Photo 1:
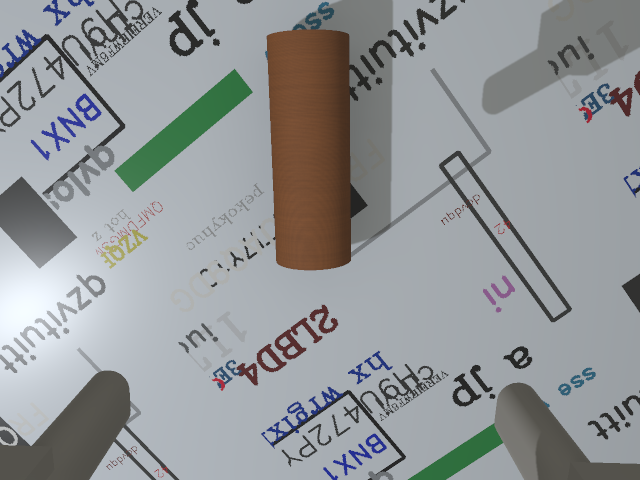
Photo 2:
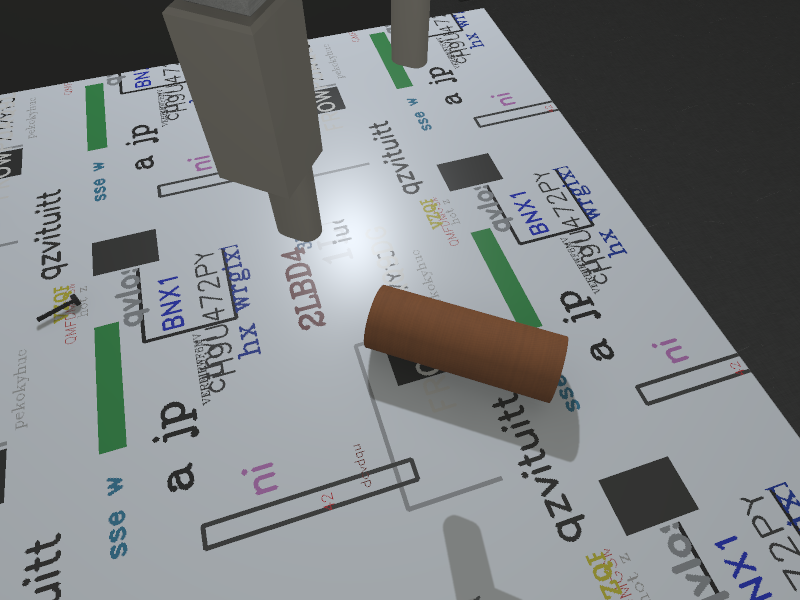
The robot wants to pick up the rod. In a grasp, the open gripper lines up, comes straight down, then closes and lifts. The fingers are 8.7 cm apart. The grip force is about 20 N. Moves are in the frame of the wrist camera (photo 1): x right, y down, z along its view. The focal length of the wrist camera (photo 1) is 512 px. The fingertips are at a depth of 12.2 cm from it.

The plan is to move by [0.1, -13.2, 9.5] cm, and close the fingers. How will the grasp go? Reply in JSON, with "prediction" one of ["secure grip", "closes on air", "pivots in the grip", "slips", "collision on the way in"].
{"prediction": "slips"}

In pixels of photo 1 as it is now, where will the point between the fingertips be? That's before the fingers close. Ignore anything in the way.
[318, 22]

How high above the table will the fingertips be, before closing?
2.1 cm
